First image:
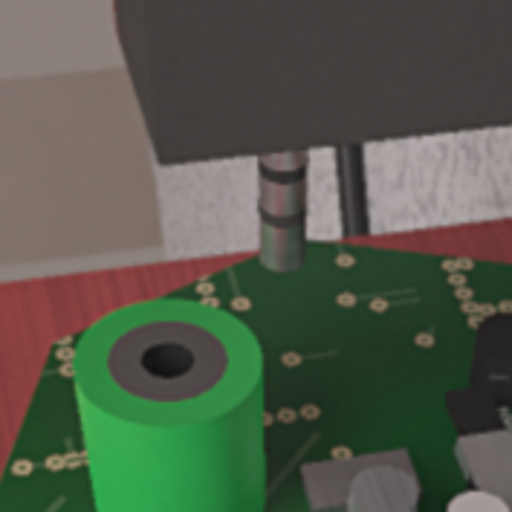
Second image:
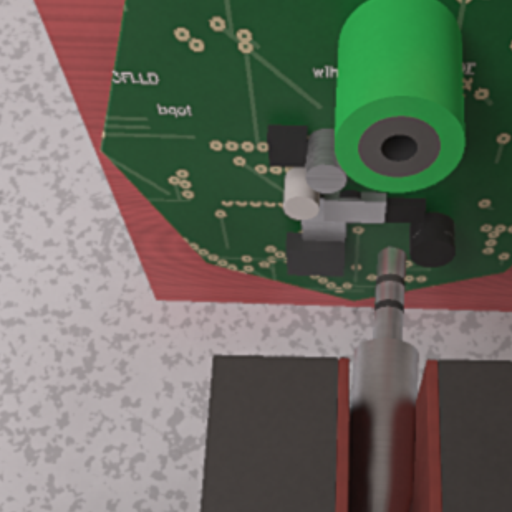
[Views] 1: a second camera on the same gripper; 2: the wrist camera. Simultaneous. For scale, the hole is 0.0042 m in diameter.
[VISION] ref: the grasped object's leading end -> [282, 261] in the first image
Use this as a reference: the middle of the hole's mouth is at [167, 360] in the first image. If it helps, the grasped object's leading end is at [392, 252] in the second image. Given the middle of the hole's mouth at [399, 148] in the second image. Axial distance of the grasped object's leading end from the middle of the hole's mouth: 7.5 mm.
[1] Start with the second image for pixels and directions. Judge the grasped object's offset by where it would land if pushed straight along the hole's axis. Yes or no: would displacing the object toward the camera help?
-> Yes
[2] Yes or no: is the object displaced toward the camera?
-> No
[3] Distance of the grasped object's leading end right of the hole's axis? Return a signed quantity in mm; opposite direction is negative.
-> -1
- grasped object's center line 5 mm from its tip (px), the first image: [282, 202]
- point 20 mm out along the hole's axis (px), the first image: [144, 113]
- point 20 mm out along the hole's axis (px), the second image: [398, 300]
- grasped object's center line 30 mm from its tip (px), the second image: [378, 484]
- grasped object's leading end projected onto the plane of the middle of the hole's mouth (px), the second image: [392, 202]
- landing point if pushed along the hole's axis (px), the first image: [282, 344]
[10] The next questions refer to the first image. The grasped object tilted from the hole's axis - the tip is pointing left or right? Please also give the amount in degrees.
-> 0°
